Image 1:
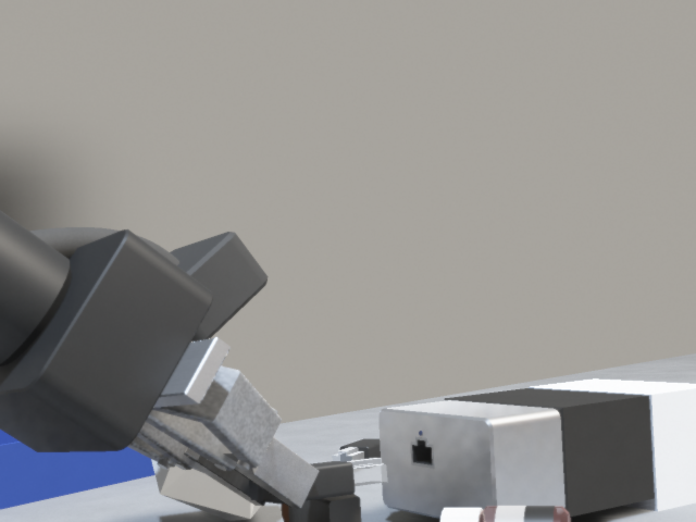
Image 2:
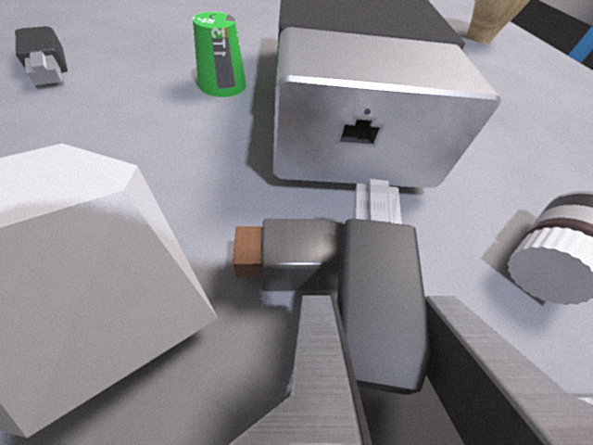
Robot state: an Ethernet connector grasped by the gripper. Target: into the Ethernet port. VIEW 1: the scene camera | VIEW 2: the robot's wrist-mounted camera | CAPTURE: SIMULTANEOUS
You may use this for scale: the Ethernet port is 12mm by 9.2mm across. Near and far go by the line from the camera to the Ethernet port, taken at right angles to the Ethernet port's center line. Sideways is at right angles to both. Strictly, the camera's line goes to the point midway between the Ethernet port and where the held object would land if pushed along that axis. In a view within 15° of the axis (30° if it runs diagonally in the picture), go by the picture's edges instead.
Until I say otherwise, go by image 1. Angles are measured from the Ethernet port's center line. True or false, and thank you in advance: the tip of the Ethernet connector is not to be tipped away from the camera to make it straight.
False
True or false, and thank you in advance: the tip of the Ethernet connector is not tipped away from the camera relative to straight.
True
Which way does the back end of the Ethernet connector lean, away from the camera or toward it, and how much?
Away from the camera, 9 degrees.
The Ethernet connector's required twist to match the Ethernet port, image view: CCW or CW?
CW
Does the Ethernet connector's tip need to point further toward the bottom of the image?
No
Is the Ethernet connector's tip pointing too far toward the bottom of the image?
Yes
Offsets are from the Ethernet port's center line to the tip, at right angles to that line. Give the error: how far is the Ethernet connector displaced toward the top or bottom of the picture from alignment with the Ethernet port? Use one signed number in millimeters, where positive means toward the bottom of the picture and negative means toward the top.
+4.1 mm
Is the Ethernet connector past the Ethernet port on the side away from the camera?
No
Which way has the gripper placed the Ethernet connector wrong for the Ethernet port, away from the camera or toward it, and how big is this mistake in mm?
Toward the camera, 1.7 mm.
